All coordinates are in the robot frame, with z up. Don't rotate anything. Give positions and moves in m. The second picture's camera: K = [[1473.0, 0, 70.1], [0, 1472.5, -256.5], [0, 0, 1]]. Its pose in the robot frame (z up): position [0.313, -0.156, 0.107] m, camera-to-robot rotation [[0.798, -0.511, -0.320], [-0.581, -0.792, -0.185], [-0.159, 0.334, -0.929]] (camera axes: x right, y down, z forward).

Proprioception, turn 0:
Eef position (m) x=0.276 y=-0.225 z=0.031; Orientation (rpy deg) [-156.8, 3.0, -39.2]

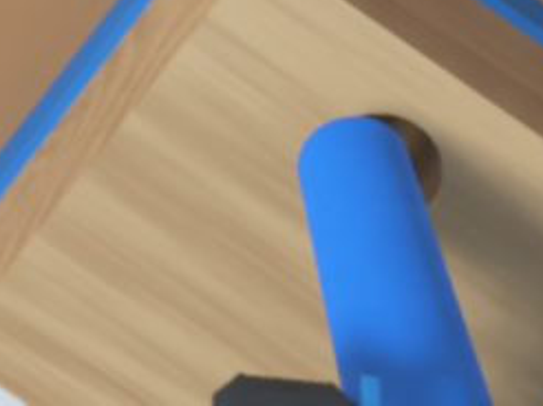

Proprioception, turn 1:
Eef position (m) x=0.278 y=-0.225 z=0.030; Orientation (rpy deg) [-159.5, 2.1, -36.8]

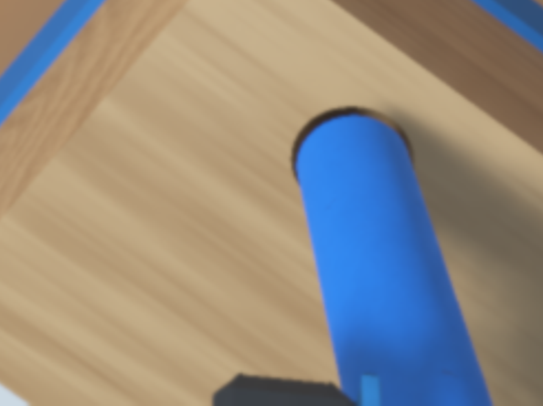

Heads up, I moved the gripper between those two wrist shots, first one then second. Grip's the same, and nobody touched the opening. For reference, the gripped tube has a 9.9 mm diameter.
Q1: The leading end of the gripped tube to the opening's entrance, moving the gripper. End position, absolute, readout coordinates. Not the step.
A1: x=0.276 y=-0.228 z=0.024
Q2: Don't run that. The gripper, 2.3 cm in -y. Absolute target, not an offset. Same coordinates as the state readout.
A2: x=0.278 y=-0.248 z=0.030
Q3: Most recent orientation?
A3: [-159.5, 2.1, -36.8]
